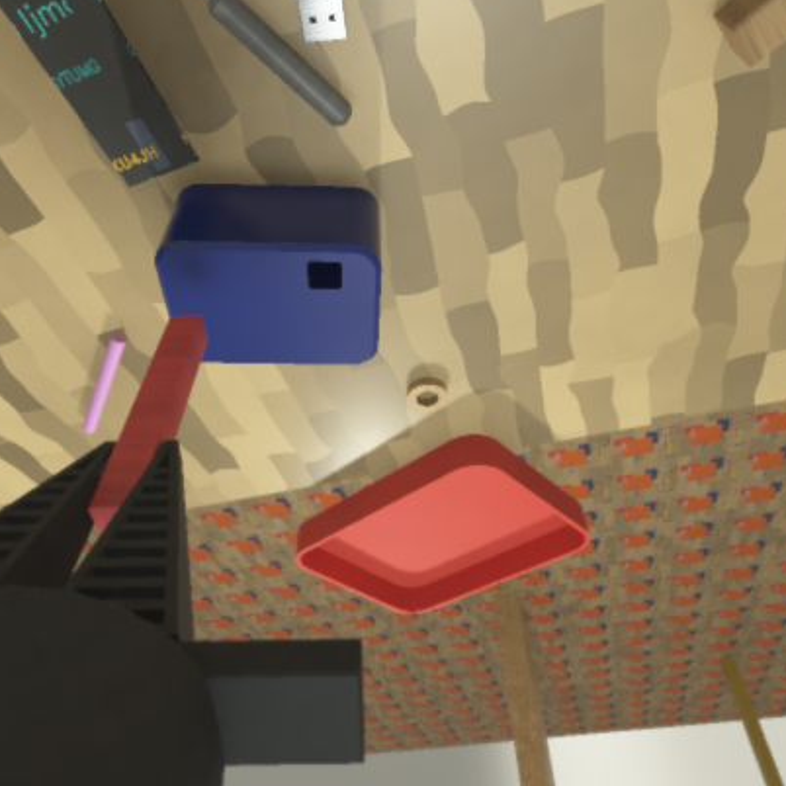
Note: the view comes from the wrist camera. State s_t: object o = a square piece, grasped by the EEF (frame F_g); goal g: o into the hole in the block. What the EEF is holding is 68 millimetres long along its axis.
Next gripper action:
Swing the square piece's rear end 6° away from the viewer, pivoting on its tip. Turn it 2° clockwise, as seen from its rear end. Shift the square piece 36.5 mm to the right and 11.1 mm toward the viewer. Then push it straight in.
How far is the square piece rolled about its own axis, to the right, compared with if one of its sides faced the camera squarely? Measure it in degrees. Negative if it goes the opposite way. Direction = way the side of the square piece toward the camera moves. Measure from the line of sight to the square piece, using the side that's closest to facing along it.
-27
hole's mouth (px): (324, 275)
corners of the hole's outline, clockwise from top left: (306, 261), (341, 261), (342, 289), (308, 289)
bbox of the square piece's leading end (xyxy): [168, 316, 208, 342]
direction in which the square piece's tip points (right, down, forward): [0.00, -0.65, 0.76]
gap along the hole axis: 23.8 mm
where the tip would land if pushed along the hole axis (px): (203, 279)
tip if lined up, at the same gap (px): (320, 326)
